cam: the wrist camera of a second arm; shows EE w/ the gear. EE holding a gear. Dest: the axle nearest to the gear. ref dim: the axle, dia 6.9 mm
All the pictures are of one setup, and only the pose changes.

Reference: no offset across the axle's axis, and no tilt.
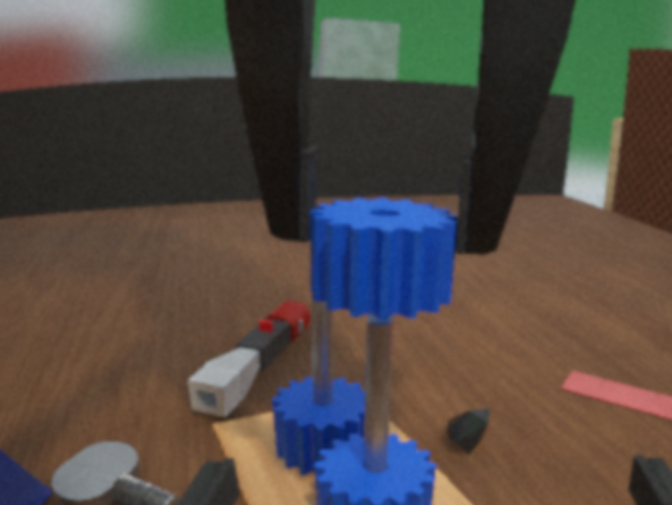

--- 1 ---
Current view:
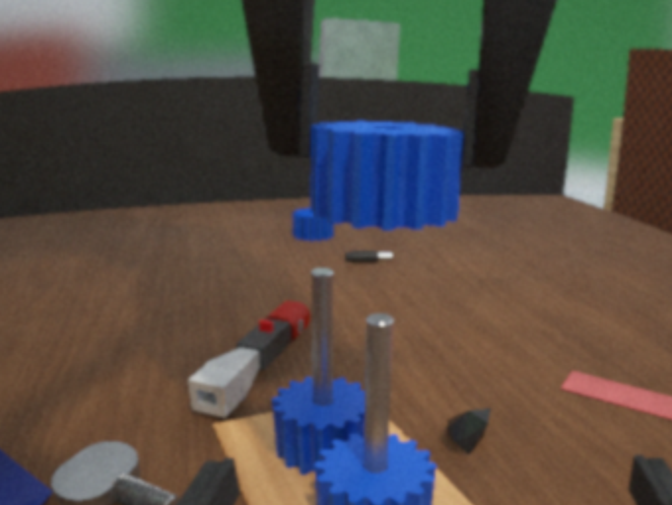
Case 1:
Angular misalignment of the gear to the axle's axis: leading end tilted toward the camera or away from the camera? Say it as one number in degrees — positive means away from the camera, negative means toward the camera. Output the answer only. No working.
+0.6
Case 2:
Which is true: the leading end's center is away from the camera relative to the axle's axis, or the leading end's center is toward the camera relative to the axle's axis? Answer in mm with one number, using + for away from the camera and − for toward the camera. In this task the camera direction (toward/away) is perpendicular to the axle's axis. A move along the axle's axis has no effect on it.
0
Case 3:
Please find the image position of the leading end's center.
[384, 211]

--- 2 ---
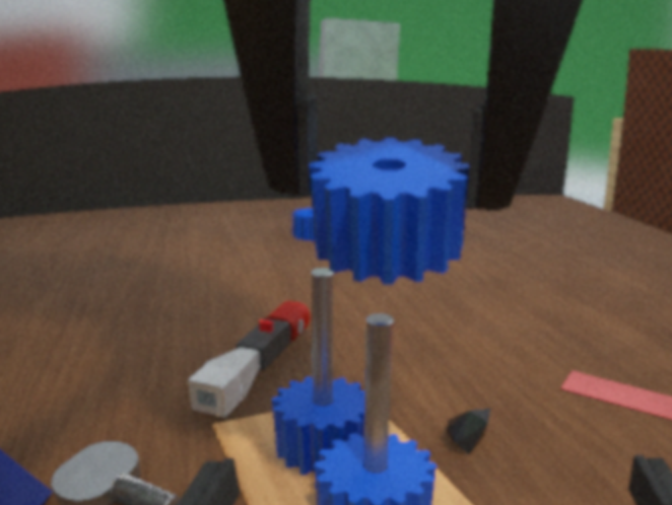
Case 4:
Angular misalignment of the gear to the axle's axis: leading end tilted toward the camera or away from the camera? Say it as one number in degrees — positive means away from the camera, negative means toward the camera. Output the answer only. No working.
+14.5
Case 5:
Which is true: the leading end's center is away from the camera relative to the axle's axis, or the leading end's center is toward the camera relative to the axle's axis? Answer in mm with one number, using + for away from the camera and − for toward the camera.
-3
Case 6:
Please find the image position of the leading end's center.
[388, 243]

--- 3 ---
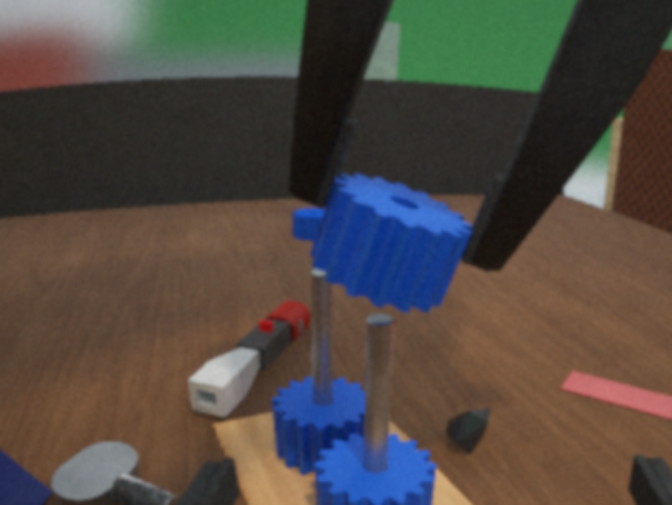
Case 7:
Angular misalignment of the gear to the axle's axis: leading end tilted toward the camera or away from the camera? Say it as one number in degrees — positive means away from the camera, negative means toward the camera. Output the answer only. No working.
+4.2
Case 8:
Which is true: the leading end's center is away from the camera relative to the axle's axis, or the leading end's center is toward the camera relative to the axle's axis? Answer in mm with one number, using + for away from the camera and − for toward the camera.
+3
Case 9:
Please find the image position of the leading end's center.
[377, 275]

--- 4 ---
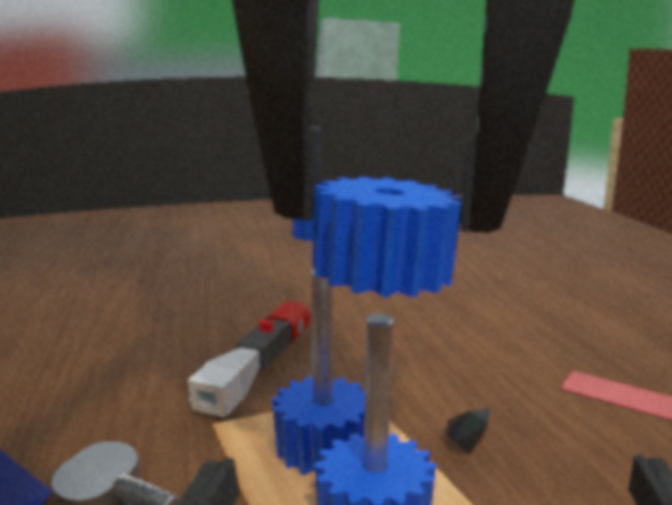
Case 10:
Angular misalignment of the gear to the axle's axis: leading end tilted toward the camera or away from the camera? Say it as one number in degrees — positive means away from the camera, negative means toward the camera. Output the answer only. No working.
+0.9
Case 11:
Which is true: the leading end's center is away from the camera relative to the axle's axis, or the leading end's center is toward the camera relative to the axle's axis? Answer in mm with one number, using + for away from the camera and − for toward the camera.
+2
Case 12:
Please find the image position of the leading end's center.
[382, 270]

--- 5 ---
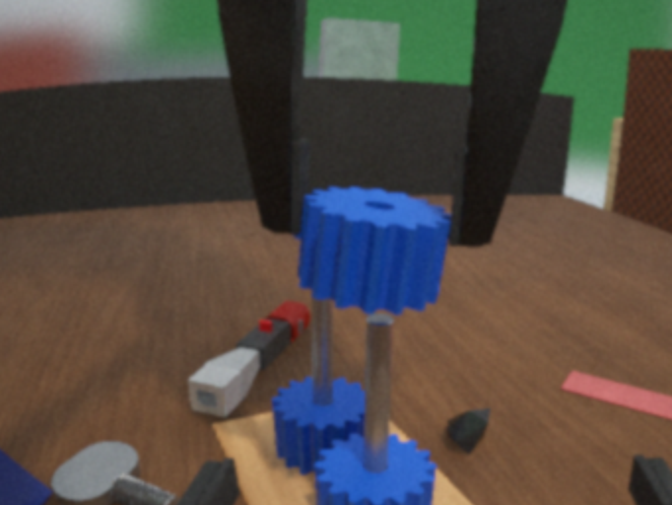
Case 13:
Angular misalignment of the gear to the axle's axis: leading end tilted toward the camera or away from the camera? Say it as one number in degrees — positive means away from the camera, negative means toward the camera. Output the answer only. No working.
+2.1
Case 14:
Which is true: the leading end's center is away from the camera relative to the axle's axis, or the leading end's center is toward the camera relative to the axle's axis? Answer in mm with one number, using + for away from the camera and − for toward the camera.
0
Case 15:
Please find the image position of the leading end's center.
[368, 284]

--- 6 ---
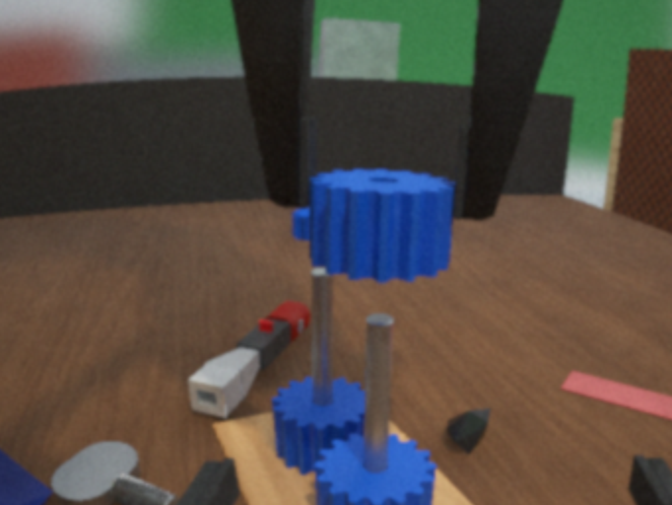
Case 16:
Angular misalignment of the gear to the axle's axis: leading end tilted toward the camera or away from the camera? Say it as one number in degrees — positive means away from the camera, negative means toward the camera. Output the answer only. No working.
0.0
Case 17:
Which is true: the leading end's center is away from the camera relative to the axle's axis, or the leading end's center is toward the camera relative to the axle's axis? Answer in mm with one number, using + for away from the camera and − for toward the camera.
+4
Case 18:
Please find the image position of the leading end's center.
[379, 259]

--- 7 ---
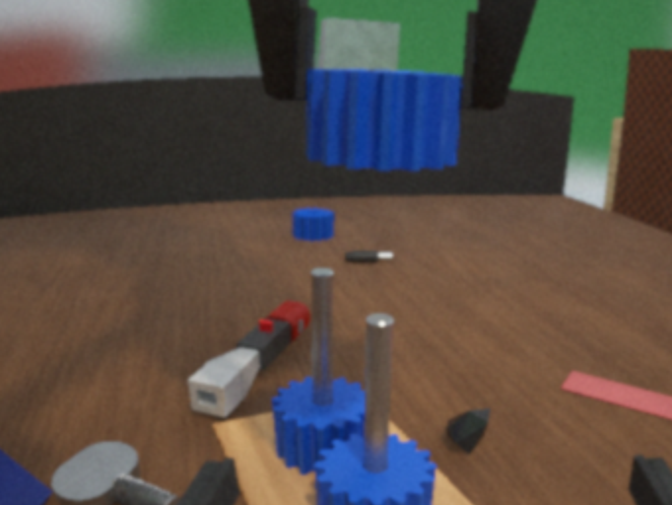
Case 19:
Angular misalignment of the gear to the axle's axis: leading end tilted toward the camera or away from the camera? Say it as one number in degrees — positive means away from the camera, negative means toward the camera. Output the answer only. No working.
+2.3
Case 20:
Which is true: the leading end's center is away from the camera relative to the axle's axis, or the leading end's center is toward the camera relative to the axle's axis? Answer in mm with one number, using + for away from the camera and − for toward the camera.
0
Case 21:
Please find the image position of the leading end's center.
[381, 156]
